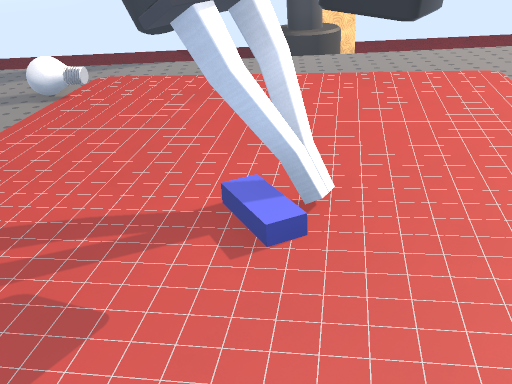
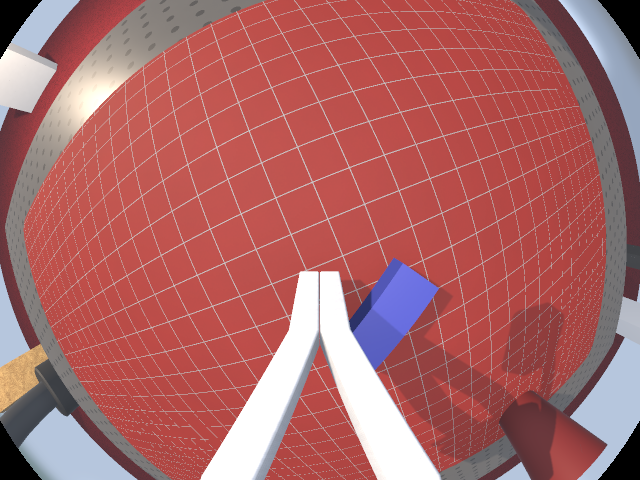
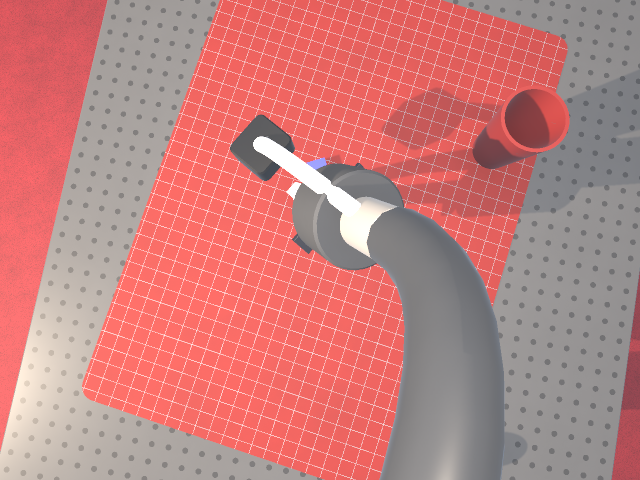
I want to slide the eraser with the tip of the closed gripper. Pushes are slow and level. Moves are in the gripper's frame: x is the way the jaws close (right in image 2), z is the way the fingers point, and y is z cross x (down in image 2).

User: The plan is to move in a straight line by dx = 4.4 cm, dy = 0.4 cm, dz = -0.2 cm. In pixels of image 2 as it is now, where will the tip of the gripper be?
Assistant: (420, 287)

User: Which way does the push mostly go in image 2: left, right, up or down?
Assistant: right

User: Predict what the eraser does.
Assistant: It slides, and turns clockwise by about 45° (seen from above).
